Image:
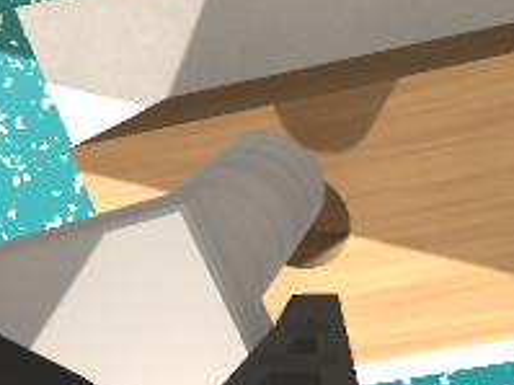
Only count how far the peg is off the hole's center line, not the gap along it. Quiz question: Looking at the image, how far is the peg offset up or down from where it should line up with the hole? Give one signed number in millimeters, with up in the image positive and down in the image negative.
+10.2 mm
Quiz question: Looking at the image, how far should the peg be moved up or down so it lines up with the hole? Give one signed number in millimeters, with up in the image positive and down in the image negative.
-10.2 mm
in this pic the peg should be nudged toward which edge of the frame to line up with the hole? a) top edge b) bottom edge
b
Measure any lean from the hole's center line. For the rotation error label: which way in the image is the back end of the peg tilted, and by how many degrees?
Right, 3.8°
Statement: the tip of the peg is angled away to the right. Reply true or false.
false
